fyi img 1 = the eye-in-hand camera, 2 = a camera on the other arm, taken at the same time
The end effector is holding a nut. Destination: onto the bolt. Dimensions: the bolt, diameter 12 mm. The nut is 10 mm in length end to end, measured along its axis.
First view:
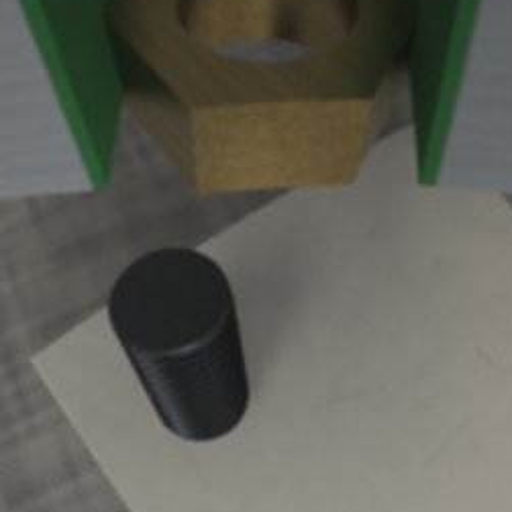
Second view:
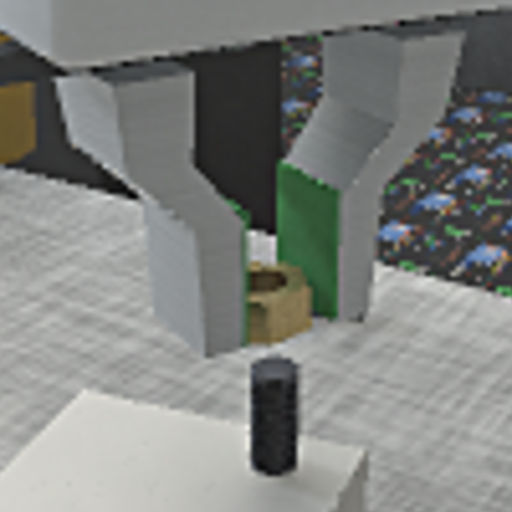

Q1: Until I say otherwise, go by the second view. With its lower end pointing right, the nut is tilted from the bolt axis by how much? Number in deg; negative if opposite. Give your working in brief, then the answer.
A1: Lower end at (263, 324)
10 mm back along its center line: (259, 282)
If it were straight, that would be at (263, 282)
The difference has a component of 4.0 px left
At about 4.7 px/mm, that's 4.0 / 4.7 = 0.9 mm
Its tail end leans asin(0.9 / 10) = 5° that way, so its lower end points right
So: +5
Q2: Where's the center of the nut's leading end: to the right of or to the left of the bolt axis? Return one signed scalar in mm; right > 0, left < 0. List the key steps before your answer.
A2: Lower end at (263, 324), bolt at (275, 367)
Gap along the axis ≈ 17.6 mm
Pushed straight on, it lands at (262, 395)
Its miss has a component of 12.4 px left
Scale that way ≈ 4.41 px/mm
Offset = 12.4 / 4.41 = 2.8 mm
So: -2.8
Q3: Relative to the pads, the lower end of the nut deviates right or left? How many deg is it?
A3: Hard to tell from this view: probably between 19° left and 10° right. A closer look or another angle would help.
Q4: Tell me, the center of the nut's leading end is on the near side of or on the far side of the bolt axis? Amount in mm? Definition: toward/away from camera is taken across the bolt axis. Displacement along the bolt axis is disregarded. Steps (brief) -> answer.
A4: The second view: lower end at (263, 324), bolt at (275, 367)
The first view: lower end at (263, 91), bolt at (168, 297)
Let g be the gap along the axis, d the offset away from the second view's camera, and s the offset to the right in the second view
s ≈ -2.8 mm
In the second view it looks 9.2 mm out along the axis: 0.88 g + 0.48 d = 9.2
In the first view it looks 12.0 mm across the axis (right is positive): -0.8 d - 0.6 s = 12.0
Solving: g = 17.5 mm, d = -12.9 mm
So: near side, 12.9 mm
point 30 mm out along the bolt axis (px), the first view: (93, 72)
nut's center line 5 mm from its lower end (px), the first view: (265, 49)
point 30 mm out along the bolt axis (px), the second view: (277, 248)
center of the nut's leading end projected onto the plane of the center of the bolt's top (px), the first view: (271, 214)
